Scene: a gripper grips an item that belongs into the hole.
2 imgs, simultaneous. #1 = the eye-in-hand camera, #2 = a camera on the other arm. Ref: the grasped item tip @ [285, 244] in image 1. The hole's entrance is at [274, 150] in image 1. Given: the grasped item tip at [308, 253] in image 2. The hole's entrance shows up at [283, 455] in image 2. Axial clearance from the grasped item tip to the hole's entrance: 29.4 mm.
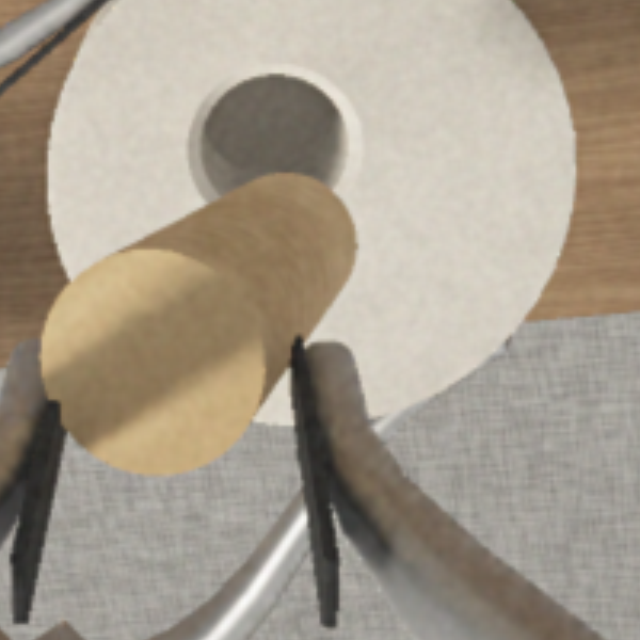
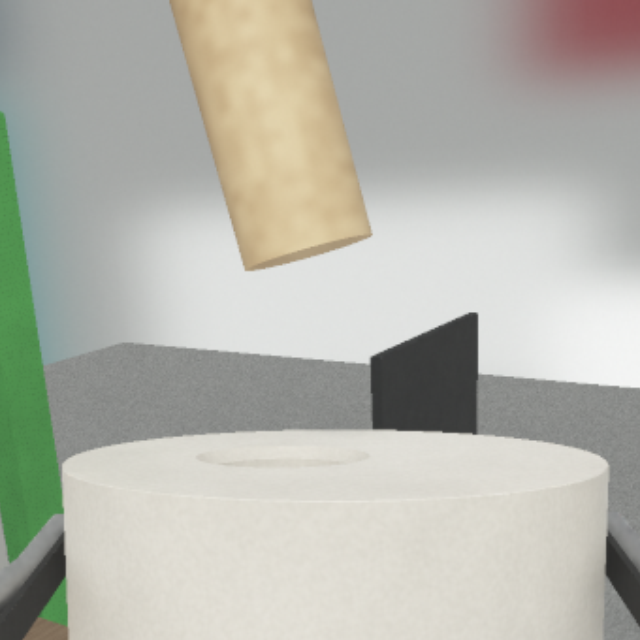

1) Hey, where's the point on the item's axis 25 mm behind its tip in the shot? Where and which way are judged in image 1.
[255, 271]

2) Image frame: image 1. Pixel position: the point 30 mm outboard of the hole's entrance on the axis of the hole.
[285, 206]

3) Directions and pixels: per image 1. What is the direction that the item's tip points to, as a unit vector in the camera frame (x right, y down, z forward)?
[0.21, -0.11, 0.97]

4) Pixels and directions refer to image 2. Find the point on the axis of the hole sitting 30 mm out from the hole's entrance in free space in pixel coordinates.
[281, 251]

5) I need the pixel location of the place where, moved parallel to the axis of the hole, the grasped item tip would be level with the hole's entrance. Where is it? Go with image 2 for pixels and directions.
[309, 458]

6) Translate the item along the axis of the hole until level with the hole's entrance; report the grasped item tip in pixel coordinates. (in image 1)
[275, 184]

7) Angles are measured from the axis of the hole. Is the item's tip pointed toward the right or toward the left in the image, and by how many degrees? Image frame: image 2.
Toward the right, 15°

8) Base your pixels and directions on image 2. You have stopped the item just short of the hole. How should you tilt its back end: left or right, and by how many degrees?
Right, 15°

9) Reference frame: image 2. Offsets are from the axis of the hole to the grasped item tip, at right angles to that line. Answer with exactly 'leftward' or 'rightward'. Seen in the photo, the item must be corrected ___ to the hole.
leftward

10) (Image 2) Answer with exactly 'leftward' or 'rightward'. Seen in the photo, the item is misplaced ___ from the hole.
rightward

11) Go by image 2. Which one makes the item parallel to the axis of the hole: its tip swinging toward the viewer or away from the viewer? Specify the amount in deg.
1 deg toward

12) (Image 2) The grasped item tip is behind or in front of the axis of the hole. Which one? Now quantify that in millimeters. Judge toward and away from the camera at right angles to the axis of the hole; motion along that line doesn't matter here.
3.5 mm in front

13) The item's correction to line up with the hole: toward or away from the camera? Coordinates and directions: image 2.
Away

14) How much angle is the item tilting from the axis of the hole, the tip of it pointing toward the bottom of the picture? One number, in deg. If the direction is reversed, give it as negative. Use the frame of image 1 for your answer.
+10

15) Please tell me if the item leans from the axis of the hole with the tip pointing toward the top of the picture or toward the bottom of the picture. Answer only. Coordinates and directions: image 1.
Down
